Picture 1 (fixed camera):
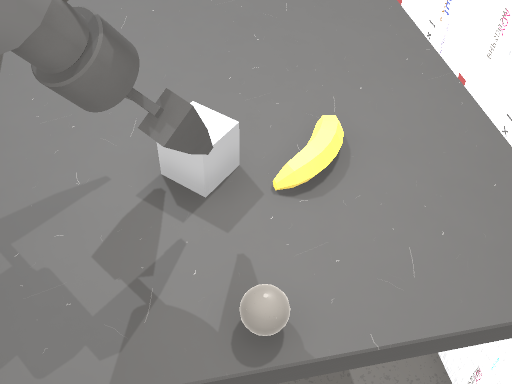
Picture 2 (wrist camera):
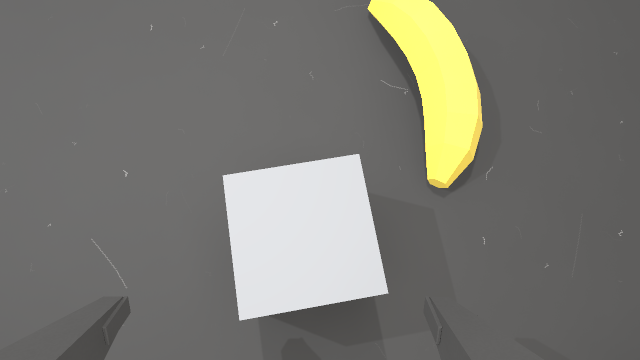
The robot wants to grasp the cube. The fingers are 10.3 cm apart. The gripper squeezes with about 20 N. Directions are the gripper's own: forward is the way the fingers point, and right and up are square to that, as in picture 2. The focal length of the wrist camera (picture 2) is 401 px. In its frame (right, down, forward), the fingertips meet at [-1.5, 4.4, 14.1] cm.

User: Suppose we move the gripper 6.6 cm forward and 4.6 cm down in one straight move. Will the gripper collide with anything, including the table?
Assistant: Yes

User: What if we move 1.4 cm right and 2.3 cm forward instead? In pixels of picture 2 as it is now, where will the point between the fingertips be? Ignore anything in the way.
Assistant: [317, 268]

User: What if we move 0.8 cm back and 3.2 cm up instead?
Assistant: [273, 233]
